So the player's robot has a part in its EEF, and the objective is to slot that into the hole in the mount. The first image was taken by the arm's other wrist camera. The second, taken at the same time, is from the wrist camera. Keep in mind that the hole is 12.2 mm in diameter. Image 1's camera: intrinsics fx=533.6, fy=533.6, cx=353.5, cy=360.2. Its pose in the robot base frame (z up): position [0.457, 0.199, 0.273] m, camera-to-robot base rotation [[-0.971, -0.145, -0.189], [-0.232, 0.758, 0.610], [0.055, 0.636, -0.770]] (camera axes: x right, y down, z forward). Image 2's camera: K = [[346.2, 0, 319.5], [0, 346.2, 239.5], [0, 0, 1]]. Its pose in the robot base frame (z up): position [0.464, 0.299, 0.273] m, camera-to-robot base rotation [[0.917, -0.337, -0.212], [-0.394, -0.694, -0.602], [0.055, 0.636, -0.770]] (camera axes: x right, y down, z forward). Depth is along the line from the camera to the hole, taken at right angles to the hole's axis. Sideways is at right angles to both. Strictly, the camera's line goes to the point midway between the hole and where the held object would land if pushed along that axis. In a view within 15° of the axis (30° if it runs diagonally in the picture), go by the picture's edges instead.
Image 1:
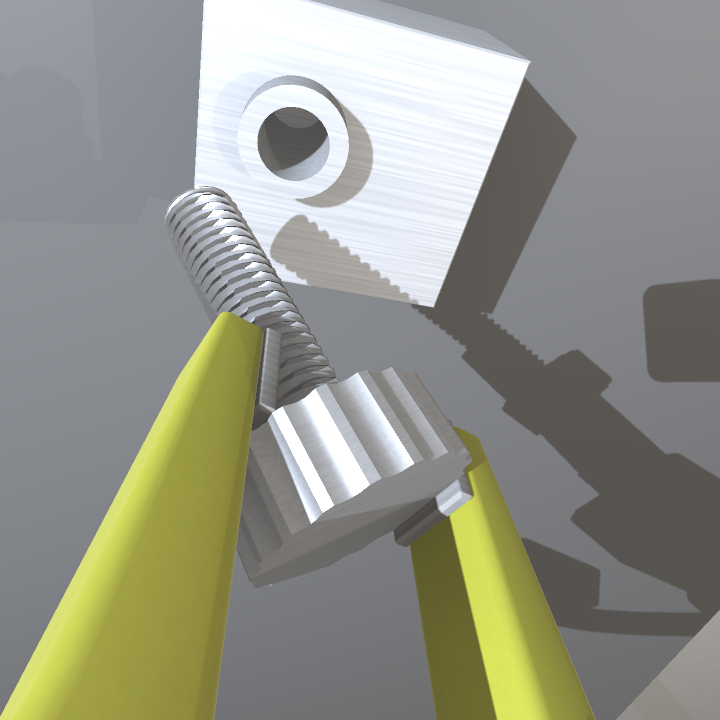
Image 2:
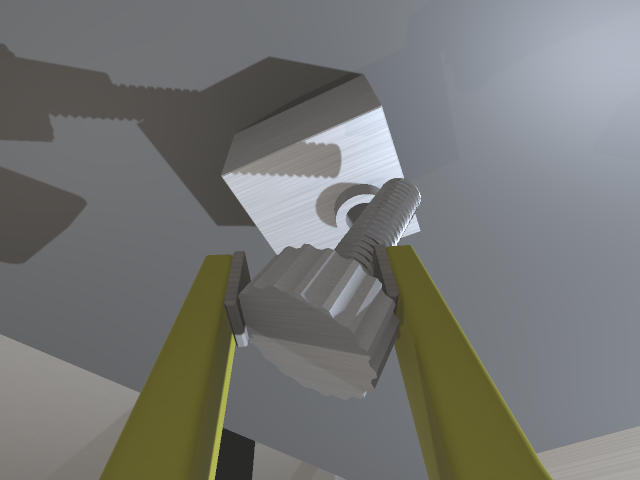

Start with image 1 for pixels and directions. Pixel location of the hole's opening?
(293, 145)

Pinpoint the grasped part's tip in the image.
(199, 215)

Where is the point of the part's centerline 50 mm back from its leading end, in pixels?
(344, 480)

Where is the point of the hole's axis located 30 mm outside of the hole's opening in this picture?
(286, 223)

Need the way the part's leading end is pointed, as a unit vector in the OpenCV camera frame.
[-0.48, -0.76, 0.44]

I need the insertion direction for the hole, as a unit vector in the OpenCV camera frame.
[-0.06, -0.64, 0.77]

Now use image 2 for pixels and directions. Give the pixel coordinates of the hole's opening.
(363, 218)

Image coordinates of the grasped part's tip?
(401, 195)

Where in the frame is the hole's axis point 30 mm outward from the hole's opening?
(380, 283)

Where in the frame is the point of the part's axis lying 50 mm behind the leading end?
(315, 323)

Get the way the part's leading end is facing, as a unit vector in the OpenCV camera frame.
[0.48, -0.57, 0.67]

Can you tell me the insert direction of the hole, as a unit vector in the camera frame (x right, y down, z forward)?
[-0.06, -0.64, 0.77]

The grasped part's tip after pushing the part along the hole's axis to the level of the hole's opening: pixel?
(393, 177)

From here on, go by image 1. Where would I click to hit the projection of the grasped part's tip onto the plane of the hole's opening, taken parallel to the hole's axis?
(209, 190)

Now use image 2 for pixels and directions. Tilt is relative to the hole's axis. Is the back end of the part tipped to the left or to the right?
left

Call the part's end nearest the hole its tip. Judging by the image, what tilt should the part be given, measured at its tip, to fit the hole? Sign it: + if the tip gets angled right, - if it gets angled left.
-30°

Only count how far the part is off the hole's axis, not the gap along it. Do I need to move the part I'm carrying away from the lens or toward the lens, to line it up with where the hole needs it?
I need to move it away from the lens.

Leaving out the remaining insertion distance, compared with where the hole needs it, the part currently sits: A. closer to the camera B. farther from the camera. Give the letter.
A

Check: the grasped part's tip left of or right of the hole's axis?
right

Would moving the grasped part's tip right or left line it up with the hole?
left

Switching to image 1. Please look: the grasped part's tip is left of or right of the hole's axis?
left

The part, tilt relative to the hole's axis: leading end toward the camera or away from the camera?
toward

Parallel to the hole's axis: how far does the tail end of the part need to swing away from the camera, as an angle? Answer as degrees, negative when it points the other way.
-9
